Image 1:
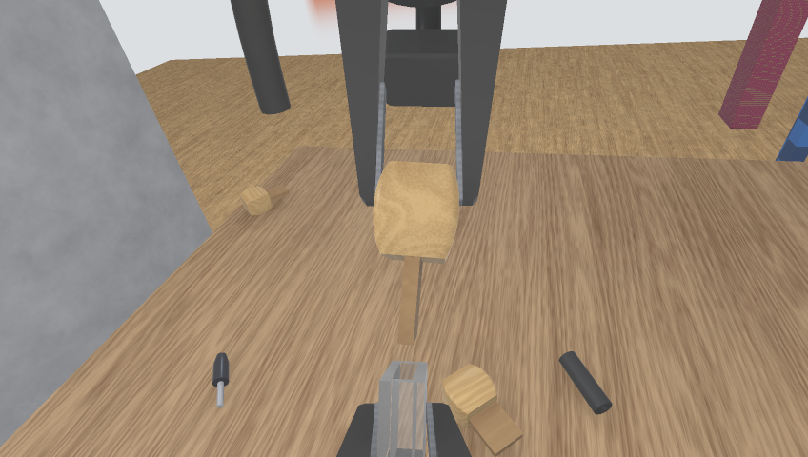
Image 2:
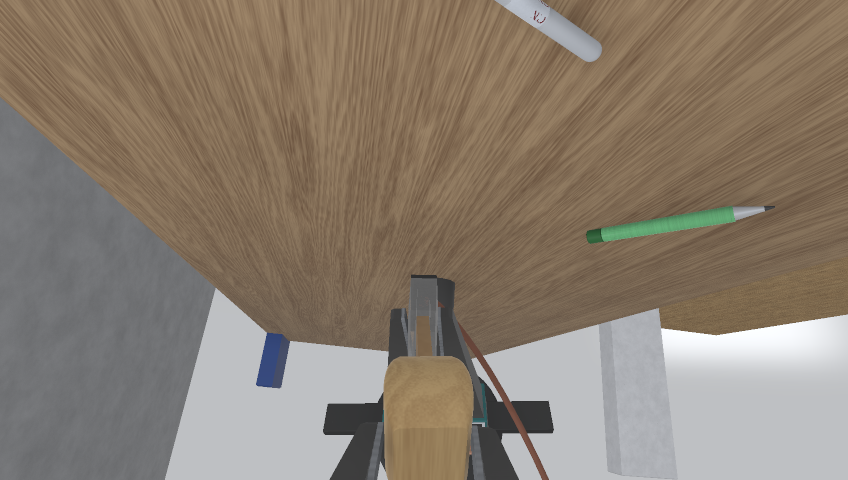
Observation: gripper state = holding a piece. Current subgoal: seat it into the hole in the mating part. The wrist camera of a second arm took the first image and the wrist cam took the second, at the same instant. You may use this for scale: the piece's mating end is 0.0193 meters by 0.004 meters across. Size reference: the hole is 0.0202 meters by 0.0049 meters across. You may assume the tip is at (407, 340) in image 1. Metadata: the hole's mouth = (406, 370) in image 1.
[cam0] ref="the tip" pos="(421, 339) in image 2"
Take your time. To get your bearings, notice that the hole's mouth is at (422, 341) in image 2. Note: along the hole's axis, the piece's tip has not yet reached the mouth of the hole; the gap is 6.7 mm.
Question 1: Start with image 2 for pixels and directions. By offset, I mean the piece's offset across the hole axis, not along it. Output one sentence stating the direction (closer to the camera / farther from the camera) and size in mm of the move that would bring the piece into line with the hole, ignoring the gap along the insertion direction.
Move it 5.8 mm farther from the camera.
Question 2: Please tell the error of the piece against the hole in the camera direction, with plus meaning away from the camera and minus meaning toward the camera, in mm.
-5.8 mm
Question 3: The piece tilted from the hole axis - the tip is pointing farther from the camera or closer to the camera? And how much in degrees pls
0°
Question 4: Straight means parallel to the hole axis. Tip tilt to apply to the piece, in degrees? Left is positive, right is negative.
-3°
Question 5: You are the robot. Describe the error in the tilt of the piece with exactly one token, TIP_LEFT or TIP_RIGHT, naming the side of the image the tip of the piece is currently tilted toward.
TIP_LEFT
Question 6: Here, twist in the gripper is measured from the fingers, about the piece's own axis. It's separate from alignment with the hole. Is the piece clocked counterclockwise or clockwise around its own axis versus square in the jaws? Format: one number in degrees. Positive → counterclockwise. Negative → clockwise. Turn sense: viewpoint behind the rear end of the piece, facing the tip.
0
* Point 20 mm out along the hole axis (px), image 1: (408, 290)
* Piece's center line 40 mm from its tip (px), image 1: (419, 195)
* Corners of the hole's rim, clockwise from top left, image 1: (400, 362), (417, 363), (413, 379), (392, 378)
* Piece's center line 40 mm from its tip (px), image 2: (428, 439)
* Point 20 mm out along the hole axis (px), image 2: (421, 381)
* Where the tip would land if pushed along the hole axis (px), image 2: (422, 327)
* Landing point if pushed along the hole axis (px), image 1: (407, 366)
